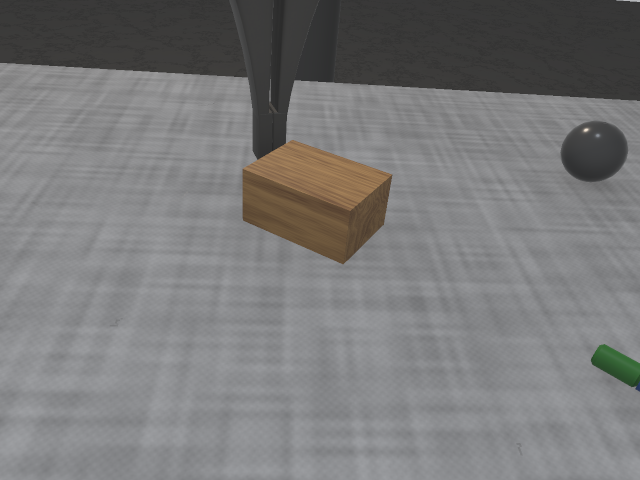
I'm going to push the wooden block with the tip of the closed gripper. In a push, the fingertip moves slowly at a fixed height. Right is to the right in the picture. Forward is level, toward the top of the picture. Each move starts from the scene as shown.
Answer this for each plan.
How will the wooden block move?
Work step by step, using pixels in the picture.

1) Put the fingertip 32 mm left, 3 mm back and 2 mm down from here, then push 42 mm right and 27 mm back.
Center of mass: [316, 197]
Path: [199, 157] to [287, 192]
The line of the push goes through the center of mass.
That leaves almost no lever to turn it.
Answer: It slides along with almost no turn.

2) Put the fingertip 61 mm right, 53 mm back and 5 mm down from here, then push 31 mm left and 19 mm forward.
Center of mass: [316, 197]
Path: [410, 236] to [332, 206]
Looking along the push, its line passes 7 mm right of the center of mass.
Pushing on the right turns it counterclockwise.
Answer: It slides, and turns counterclockwise by about 20° (seen from above).

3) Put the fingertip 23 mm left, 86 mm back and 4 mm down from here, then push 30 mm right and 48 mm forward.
Center of mass: [316, 197]
Path: [181, 275] to [277, 207]
Looking along the push, its line passes 13 mm left of the center of mass.
Pushing on the left turns it clockwise.
Answer: It slides, and turns clockwise by about 25° (seen from above).

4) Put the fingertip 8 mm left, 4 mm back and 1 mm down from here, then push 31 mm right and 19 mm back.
Center of mass: [316, 197]
Path: [249, 159] to [315, 184]
Looking along the push, its line passes 12 mm left of the center of mass.
Pushing on the left turns it clockwise.
Answer: It slides, and turns clockwise by about 25° (seen from above).

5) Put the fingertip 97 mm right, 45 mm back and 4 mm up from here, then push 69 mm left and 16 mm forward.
Center of mass: [316, 197]
Path: [497, 213] to [328, 183]
Looking along the push, its line passes 9 mm right of the center of mass.
Pushing on the right turns it counterclockwise.
Answer: It slides, and turns counterclockwise by about 25° (seen from above).

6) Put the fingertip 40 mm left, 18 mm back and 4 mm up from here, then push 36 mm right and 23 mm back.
Center of mass: [316, 197]
Path: [174, 160] to [252, 192]
Looking along the push, its line passes 17 mm right of the center of mass.
Pushing on the right turns it counterclockwise.
Answer: It slides, and turns counterclockwise by about 15° (seen from above).

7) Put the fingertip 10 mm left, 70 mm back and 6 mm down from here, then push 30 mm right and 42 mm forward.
Center of mass: [316, 197]
Path: [226, 254] to [309, 200]
Looking along the push, its line passes 8 mm left of the center of mass.
Pushing on the left turns it clockwise.
Answer: It slides, and turns clockwise by about 45° (seen from above).

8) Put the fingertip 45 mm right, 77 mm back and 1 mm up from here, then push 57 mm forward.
Center of mass: [316, 197]
Path: [377, 257] to [367, 180]
Looking along the push, its line passes 22 mm right of the center of mass.
Pushing on the right turns it counterclockwise.
Answer: It slides, and turns counterclockwise by about 30° (seen from above).
